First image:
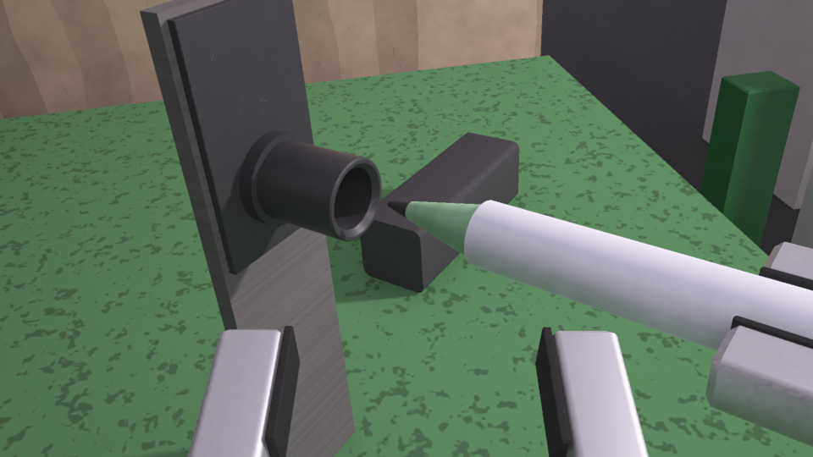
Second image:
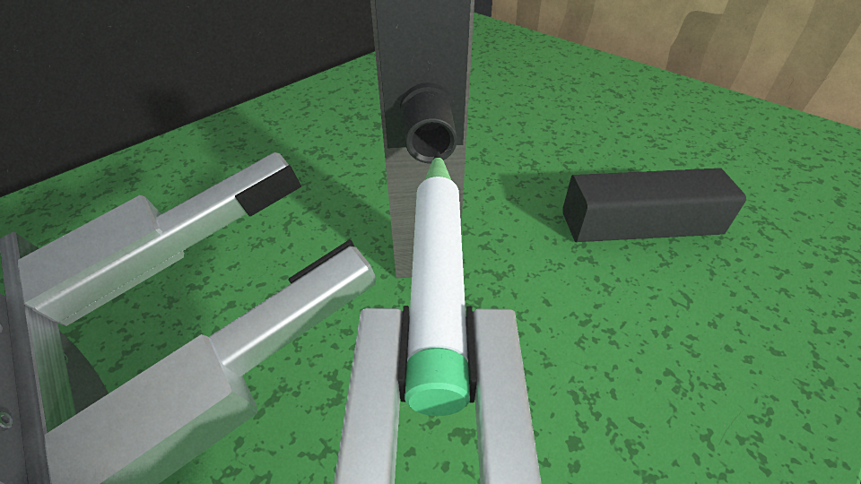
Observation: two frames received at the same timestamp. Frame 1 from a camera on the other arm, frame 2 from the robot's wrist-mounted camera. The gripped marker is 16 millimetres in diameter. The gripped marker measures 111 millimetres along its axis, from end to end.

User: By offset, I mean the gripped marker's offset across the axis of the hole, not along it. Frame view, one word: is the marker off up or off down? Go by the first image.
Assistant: up

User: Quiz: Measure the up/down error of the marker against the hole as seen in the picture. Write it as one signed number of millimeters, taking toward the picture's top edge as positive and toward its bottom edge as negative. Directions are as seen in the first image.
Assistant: +1.3 mm

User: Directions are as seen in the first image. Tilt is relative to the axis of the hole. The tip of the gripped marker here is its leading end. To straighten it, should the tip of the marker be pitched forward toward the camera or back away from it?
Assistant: The tip should be pitched forward toward the camera.

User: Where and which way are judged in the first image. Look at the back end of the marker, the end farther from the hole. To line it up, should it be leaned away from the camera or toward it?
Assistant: Away

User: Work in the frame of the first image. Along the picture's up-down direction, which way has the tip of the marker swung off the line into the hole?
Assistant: Upward

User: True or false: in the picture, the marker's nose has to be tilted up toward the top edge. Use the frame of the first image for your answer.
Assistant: False

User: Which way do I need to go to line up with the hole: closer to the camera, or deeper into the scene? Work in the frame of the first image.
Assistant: Closer to the camera.

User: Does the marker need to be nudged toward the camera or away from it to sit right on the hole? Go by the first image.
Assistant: Toward it
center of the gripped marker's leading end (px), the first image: (389, 203)
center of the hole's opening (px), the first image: (357, 200)
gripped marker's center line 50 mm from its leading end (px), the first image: (567, 260)
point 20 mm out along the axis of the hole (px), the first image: (422, 218)
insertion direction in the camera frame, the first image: [-0.84, -0.25, 0.49]
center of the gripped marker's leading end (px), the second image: (437, 153)
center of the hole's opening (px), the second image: (431, 142)
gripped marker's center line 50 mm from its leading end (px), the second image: (437, 232)
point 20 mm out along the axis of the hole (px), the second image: (434, 169)
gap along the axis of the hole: 8.6 mm
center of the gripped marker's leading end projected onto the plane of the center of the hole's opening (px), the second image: (436, 142)
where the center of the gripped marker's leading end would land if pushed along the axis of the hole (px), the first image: (362, 196)
